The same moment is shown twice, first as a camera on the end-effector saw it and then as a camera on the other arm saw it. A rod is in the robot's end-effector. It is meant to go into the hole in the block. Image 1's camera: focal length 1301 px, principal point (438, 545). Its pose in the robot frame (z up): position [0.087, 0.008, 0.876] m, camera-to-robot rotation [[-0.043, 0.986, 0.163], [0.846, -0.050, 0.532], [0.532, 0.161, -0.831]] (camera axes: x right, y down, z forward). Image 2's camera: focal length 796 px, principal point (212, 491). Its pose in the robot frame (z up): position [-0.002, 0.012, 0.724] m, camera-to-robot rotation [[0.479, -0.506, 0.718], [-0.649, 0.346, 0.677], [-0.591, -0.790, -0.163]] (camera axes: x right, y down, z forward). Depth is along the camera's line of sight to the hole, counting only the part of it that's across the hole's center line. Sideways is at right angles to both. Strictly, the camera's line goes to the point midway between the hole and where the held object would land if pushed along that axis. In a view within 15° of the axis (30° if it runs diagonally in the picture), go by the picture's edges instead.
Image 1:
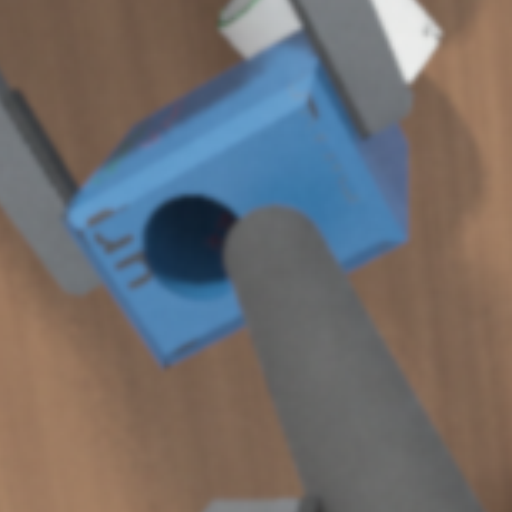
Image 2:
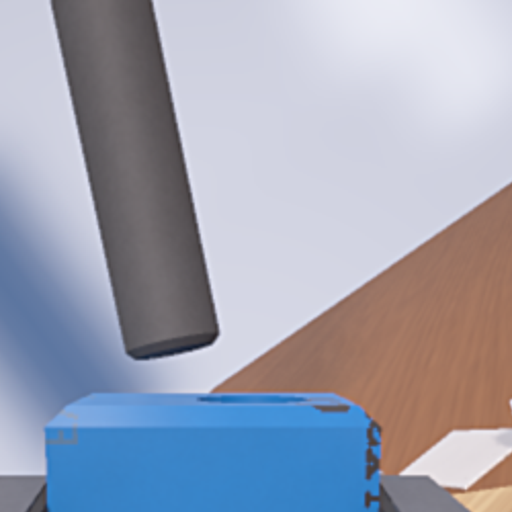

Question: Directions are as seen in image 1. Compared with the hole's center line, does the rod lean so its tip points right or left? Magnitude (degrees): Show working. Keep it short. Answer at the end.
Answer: Tip at (274, 252)
50 mm back along its center line: (349, 416)
If it were straight, that would be at (224, 424)
The difference has a component of 113.6 px right
At about 10.97 px/mm, that's 113.6 / 10.97 = 10.4 mm
Its rear end leans asin(10.4 / 50) = 12° that way, so its tip points left
Answer: 12 degrees left

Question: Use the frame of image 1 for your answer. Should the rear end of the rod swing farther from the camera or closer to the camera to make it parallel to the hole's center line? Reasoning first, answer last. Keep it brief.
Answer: Tip at (274, 252)
50 mm back along its center line: (349, 416)
If it were straight, that would be at (224, 424)
The difference has a component of 47.0 px closer to the camera
At about 9.87 px/mm, that's 47.0 / 9.87 = 4.8 mm
Its rear end leans asin(4.8 / 50) = 6° that way, so its tip points farther from the camera
Answer: farther

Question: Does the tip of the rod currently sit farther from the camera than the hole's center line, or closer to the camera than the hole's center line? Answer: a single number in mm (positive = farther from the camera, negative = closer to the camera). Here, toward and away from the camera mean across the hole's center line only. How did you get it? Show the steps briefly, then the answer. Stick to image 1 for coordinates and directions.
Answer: Image 1: tip at (274, 252), hole at (196, 248)
Image 2: tip at (174, 351), hole at (252, 399)
Let g be the gap along the axis, d the offset away from image 1's camera, and s the offset to the right in image 1
s ≈ 9.1 mm
In image 1 it looks -3.8 mm out along the axis: 0.34 g + 0.94 d - 0.07 s = -3.8
In image 2 it looks 6.0 mm out along the axis: 1.0 g + 0.05 d + 0.06 s = 6.0
Solving: g = 5.7 mm, d = -5.4 mm
Answer: -5.4

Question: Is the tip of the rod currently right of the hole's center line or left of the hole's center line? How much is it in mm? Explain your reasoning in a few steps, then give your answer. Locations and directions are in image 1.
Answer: Tip at (274, 252), hole at (196, 248)
Gap along the axis ≈ 5.8 mm
Pushed straight in, it lands at (278, 238)
Its miss has a component of 72.9 px right
Scale that way ≈ 7.99 px/mm
Offset = 72.9 / 7.99 = 9.1 mm
Answer: 9.1 mm right
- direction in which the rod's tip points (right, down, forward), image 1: [-0.24, -0.49, 0.84]
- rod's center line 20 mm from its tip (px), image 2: (142, 196)
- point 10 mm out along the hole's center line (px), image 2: (252, 318)
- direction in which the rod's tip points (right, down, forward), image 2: [0.20, 0.98, 0.08]
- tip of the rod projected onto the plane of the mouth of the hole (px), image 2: (175, 396)
